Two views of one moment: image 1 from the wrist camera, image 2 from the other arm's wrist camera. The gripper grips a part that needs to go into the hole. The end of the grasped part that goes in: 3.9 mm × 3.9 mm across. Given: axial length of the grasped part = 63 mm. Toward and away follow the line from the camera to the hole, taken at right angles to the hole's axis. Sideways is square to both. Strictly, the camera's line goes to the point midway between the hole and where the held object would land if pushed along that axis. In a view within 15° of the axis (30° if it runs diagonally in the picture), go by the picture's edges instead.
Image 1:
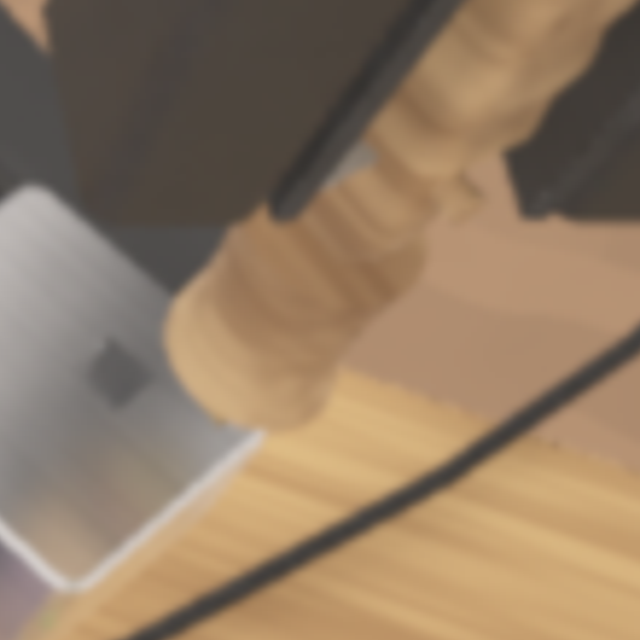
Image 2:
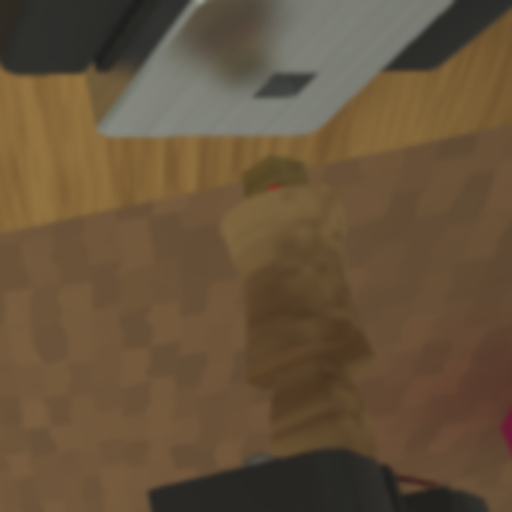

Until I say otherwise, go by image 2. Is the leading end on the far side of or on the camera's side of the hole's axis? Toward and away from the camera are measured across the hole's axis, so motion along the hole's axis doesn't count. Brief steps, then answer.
Image 2: leading end at (272, 167), hole at (284, 85)
Image 1: leading end at (225, 391), hole at (112, 374)
Let g be the gap along the axis, d the offset away from image 2's camera, and s the offset to the right in image 2
s ≈ -3.0 mm
In image 2 it looks 7.6 mm out along the axis: 0.88 g + 0.47 d + 0.01 s = 7.6
In image 1 it looks 6.6 mm across the axis (right is positive): 0.93 d - 0.36 s = 6.6
Solving: g = 5.5 mm, d = 5.9 mm
Answer: Far side
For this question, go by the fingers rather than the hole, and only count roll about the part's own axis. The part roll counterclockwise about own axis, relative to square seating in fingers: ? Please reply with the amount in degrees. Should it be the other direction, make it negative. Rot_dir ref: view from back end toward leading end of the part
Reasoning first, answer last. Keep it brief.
Across its leading end, its midline runs from (255, 163) to (289, 171)
Square in the fingers, that would run from (263, 159) to (281, 174)
So it's rolled about 26° counterclockwise
Answer: 26
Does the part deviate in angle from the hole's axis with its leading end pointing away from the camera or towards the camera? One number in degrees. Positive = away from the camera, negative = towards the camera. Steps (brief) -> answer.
If it were straight, the part would be seen about 65° from end-on
It's seen about 60° from end-on
Its back end leans 65 - 60 = 5° towards the camera, so its leading end points away from the camera
Answer: 5
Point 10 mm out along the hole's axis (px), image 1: (165, 298)
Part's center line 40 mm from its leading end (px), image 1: (446, 44)
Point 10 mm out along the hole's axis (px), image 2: (311, 174)
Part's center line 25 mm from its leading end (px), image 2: (313, 397)
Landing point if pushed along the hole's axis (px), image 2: (259, 121)
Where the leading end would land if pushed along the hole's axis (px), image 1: (194, 431)
